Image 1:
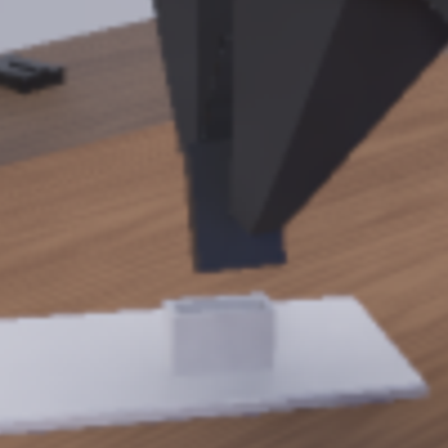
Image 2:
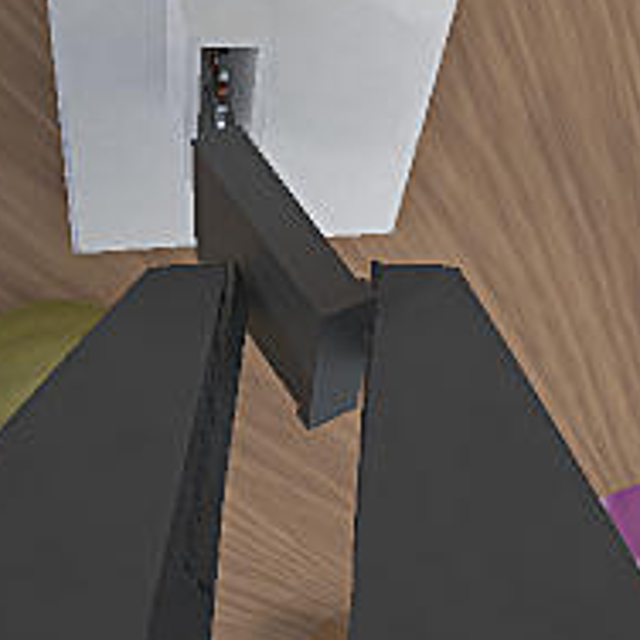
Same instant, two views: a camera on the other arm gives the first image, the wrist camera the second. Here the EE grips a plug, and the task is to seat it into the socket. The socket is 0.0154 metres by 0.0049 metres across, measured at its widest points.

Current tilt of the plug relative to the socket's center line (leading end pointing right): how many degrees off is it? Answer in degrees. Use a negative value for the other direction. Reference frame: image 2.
-19
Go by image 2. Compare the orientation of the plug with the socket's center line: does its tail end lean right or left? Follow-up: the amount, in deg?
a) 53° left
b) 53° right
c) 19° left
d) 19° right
d
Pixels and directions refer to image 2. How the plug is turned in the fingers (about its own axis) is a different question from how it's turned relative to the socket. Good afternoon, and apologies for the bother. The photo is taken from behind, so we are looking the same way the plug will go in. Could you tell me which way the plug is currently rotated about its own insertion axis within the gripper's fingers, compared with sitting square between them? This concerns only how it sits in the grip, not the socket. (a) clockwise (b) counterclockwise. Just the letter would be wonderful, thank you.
a
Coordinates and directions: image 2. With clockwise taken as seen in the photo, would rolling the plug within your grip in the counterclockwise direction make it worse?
No
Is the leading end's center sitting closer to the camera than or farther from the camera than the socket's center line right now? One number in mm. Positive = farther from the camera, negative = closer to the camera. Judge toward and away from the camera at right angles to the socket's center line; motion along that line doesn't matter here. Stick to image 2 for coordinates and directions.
2
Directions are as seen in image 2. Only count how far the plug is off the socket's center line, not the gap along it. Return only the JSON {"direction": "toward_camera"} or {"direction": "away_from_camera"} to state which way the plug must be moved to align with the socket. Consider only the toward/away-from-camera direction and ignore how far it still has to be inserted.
{"direction": "toward_camera"}
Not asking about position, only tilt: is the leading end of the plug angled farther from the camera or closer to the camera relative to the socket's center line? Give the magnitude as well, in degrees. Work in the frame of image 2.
1° closer
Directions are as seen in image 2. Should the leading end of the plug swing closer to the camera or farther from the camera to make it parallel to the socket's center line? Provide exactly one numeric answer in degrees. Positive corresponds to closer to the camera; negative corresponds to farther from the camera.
-1
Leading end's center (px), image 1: [239, 269]
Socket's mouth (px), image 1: [219, 305]
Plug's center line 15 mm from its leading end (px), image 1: [232, 178]
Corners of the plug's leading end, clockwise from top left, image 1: [192, 273], [278, 263], [286, 265], [200, 274]
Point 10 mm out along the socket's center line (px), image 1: [222, 249]
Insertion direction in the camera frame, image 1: [-0.09, 0.93, 0.37]
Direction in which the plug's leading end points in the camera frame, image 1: [0.07, 0.99, 0.10]
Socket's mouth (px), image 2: [225, 112]
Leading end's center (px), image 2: [215, 192]
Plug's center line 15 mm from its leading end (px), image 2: [300, 310]
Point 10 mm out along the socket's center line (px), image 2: [244, 195]
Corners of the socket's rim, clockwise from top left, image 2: [201, 46], [258, 46], [246, 169], [195, 171]
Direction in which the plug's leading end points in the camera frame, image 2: [-0.57, -0.74, 0.37]
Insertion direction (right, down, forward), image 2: [-0.28, -0.84, 0.46]
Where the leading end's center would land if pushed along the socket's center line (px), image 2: [202, 133]
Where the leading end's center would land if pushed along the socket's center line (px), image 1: [237, 308]
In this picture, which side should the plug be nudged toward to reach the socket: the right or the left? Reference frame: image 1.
It should be nudged toward the left.
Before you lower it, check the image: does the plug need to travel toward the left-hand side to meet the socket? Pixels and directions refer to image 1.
Yes
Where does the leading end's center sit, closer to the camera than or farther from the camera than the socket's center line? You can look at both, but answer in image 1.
Closer
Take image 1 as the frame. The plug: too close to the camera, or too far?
Too close
